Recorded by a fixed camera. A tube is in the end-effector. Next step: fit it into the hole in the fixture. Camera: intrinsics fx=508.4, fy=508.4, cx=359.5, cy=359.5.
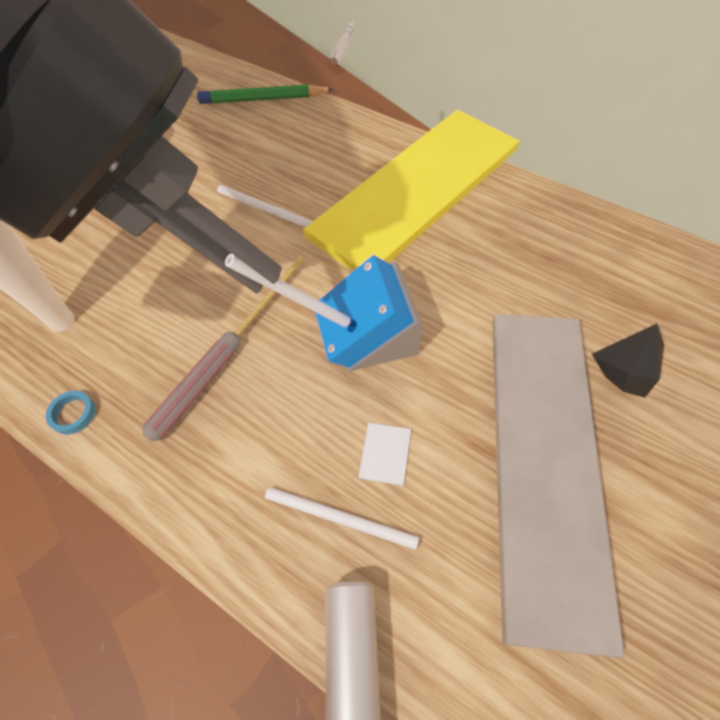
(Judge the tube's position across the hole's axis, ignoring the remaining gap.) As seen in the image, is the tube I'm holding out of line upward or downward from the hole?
upward
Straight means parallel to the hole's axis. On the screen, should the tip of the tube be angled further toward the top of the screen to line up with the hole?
Yes
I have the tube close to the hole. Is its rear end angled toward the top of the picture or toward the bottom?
Top
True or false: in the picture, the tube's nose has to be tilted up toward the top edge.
True
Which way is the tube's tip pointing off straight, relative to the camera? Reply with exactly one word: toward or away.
away
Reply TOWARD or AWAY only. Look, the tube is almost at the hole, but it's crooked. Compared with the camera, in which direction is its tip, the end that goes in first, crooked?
AWAY
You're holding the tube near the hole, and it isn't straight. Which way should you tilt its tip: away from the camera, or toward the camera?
toward
